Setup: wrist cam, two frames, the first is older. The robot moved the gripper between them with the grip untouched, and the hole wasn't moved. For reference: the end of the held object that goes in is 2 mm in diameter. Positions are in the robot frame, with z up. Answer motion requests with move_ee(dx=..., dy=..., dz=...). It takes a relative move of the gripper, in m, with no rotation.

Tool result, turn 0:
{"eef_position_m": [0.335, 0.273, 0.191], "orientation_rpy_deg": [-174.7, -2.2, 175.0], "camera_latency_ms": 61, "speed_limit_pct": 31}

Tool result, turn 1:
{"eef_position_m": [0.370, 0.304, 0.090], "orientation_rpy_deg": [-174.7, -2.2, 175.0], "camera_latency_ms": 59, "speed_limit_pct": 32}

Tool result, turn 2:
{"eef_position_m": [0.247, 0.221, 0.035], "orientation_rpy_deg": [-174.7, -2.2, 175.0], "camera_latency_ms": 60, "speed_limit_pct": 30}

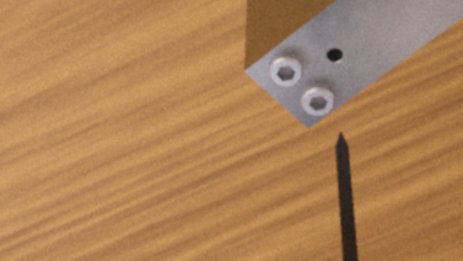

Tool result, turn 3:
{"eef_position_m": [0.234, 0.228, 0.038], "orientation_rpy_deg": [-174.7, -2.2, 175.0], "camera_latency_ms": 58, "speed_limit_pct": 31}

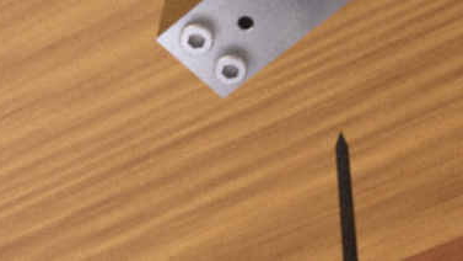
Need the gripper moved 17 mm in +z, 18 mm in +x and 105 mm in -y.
move_ee(dx=0.018, dy=-0.105, dz=0.017)

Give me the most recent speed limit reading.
31%
